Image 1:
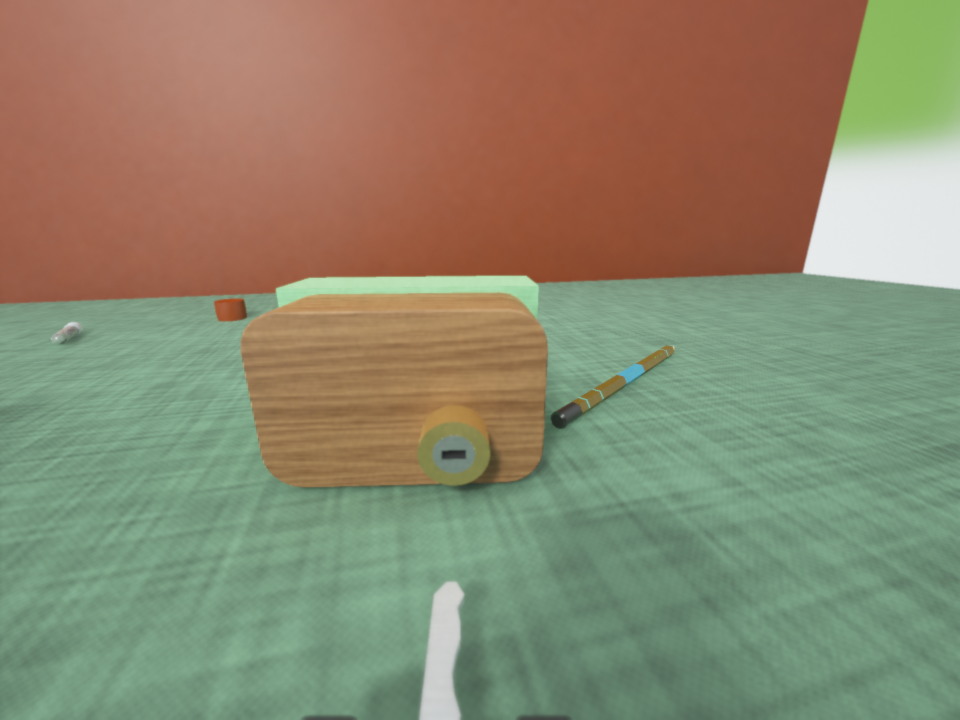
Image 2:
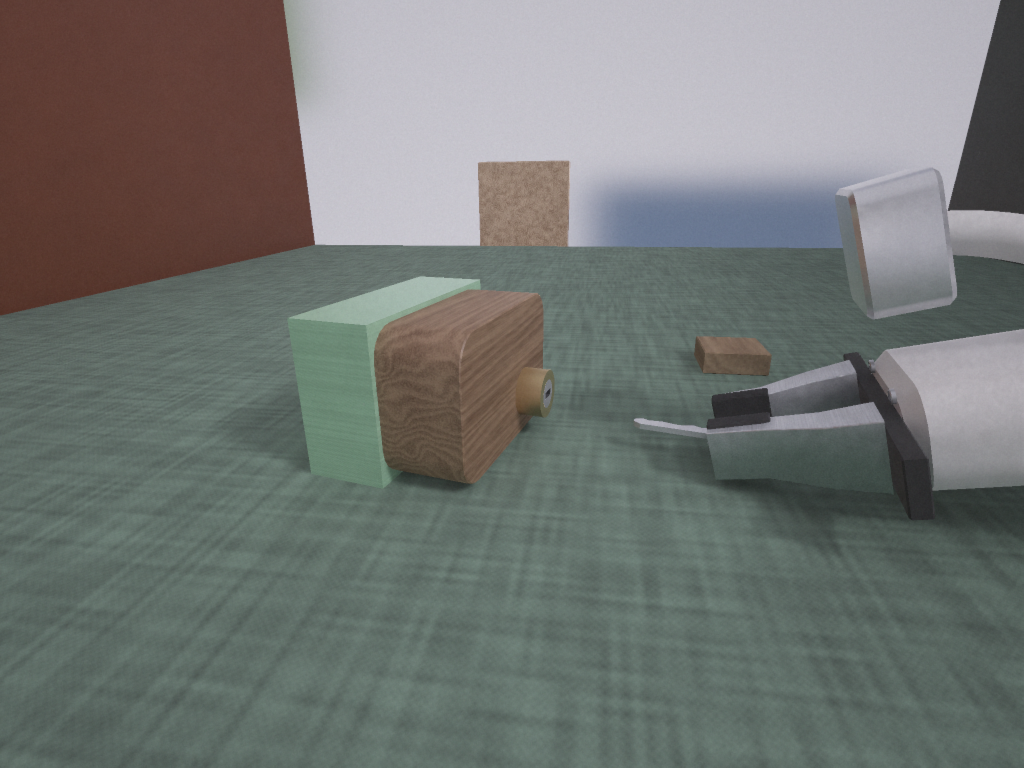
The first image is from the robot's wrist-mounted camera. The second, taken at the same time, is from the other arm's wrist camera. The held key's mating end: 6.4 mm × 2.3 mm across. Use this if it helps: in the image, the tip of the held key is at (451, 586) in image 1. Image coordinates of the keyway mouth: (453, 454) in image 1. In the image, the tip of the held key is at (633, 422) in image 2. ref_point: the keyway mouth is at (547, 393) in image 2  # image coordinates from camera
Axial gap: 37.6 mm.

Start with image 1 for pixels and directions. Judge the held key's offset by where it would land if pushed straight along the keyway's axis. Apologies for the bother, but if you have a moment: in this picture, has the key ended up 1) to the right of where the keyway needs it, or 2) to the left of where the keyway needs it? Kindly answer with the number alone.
1
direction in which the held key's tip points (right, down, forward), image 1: [-0.01, -0.31, 0.95]
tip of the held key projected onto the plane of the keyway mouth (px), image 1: (455, 478)
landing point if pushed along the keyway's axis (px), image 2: (547, 410)

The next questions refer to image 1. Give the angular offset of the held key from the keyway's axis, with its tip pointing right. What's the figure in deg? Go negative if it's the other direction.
+1

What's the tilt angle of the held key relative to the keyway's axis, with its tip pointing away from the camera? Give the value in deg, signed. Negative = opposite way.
0
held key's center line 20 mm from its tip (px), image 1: (443, 692)

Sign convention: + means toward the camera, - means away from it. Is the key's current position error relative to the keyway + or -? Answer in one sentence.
The error is -.
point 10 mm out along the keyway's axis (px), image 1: (452, 474)
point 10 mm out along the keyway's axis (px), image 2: (570, 396)
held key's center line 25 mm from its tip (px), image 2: (696, 431)

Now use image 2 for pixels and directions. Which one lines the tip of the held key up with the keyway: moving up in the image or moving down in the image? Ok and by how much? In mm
up, 7.3 mm
